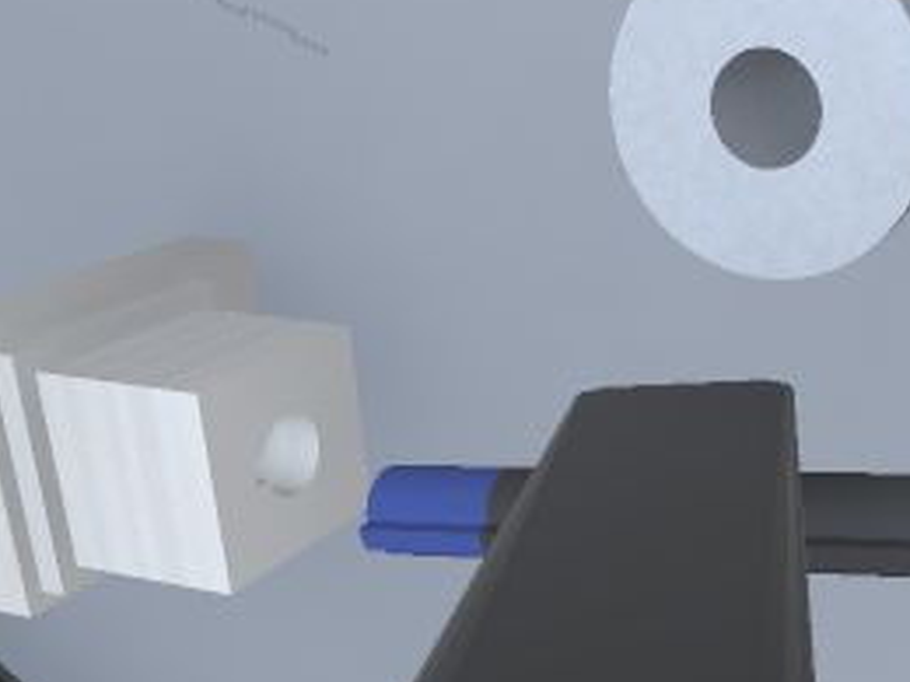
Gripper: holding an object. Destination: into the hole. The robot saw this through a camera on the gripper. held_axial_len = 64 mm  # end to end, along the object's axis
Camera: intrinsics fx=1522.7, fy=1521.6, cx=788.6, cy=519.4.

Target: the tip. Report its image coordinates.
(392, 509)
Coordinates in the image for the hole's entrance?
(292, 455)
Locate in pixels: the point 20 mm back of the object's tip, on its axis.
(611, 516)
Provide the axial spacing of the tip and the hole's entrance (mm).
15
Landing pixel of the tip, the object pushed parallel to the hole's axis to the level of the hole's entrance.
(234, 484)
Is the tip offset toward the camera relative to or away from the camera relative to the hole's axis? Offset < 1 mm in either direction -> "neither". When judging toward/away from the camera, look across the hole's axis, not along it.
toward
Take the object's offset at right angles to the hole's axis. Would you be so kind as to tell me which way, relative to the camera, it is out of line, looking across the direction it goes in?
Toward the camera
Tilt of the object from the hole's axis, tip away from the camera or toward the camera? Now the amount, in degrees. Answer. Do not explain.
4° away
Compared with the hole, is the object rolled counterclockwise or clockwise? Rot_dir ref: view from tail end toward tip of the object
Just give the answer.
counterclockwise
